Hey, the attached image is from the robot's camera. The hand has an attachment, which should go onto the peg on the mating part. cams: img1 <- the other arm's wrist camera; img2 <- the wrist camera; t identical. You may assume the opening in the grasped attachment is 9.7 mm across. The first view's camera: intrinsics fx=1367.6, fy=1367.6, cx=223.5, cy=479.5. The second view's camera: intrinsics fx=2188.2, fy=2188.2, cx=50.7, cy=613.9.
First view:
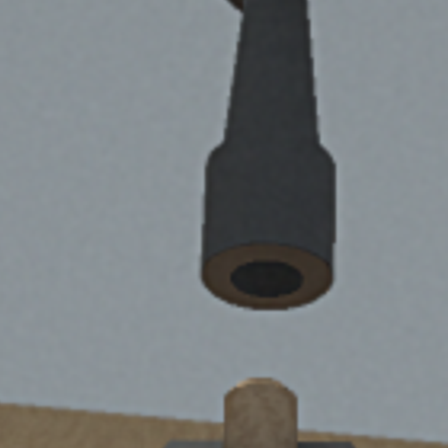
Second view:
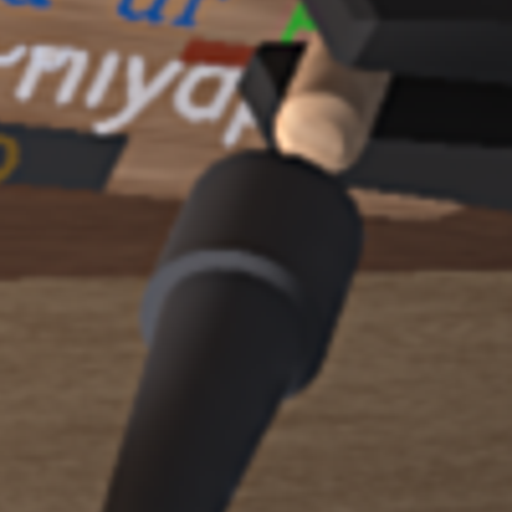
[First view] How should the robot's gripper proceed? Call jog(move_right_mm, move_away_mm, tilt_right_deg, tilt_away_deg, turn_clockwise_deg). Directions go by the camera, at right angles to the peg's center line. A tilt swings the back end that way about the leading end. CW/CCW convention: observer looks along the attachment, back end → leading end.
jog(-0.7, -0.7, -1, 0, 0)
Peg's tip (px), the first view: [260, 386]
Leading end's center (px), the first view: [267, 279]
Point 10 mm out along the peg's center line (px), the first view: [261, 317]
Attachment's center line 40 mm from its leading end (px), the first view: [274, 33]
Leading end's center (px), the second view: [274, 225]
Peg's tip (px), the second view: [316, 142]
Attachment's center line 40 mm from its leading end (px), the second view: [168, 493]
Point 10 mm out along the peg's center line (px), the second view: [293, 198]
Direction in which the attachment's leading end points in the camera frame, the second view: [0.29, -0.68, 0.67]
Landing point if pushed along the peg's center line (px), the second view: [312, 134]
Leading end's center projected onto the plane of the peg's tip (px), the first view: [266, 389]
